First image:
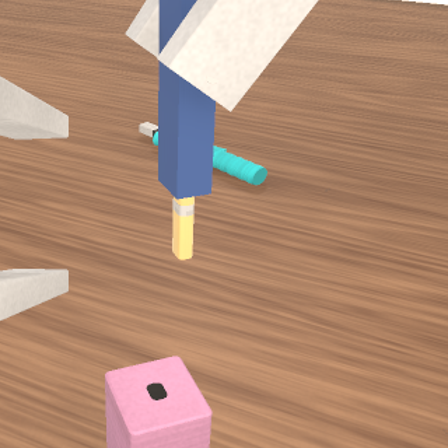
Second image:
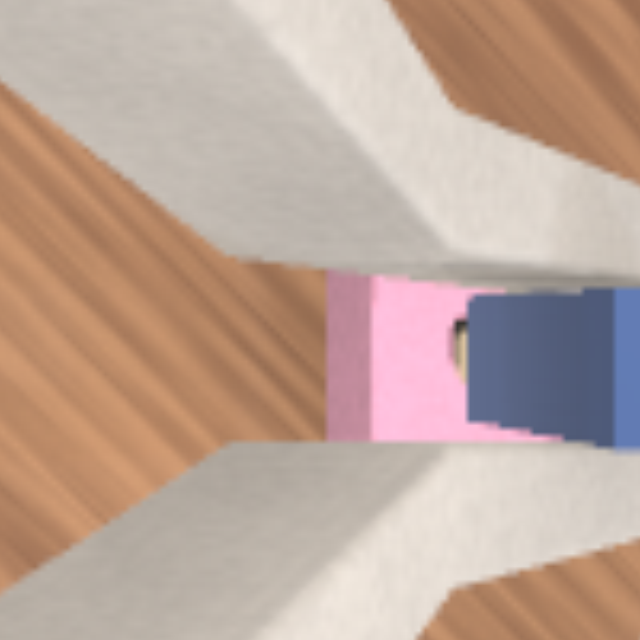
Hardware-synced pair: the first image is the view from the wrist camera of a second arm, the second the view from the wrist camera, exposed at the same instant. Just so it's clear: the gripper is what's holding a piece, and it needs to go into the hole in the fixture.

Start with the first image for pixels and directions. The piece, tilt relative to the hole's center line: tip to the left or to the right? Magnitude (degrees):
right, 1°
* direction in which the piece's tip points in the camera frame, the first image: [0.01, 0.88, 0.47]

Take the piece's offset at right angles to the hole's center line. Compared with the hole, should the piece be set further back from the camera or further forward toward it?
Further forward
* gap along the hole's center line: 26.2 mm
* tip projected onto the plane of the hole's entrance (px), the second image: (410, 367)

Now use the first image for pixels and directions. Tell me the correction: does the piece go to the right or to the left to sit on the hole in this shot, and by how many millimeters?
To the left, 3.5 millimeters
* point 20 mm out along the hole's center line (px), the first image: (158, 298)

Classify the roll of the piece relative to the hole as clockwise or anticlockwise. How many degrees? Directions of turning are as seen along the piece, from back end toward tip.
anticlockwise, 1°
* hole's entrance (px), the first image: (156, 391)
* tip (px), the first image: (182, 253)
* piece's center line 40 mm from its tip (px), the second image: (621, 366)
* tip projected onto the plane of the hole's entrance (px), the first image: (177, 377)
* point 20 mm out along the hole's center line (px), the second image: (526, 332)

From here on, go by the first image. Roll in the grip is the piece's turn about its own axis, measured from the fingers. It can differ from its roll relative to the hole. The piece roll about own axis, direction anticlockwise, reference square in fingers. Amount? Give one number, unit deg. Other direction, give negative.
0
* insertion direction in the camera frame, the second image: [-0.37, 0.00, 0.93]
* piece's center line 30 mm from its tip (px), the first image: (187, 67)
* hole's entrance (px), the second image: (471, 343)

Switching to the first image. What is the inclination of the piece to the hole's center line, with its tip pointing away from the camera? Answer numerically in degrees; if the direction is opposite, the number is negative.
-2

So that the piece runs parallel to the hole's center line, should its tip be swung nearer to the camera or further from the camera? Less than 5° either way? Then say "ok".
ok
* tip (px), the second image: (476, 356)

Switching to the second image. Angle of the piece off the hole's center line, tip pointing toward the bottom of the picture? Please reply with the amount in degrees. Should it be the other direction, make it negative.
-2

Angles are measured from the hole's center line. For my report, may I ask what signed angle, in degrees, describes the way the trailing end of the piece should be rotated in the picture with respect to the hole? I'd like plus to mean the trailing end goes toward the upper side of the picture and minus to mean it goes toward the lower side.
+2°
